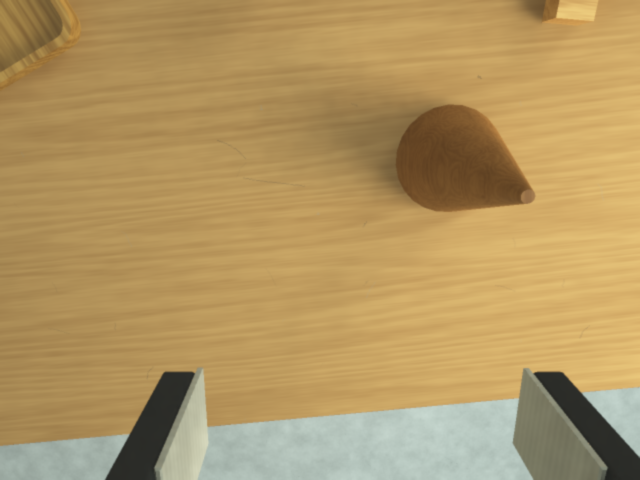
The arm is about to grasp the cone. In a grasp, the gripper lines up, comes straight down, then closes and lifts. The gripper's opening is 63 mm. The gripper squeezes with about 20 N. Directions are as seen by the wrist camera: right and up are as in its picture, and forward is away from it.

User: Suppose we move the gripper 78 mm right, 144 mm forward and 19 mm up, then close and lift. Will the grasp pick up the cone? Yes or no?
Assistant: No

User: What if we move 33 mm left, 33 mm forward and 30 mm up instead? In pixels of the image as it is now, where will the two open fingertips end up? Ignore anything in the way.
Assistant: [113, 251] and [346, 252]

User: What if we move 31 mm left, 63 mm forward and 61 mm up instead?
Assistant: [156, 156] and [346, 158]

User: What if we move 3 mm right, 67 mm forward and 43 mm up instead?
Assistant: [260, 212] and [444, 213]
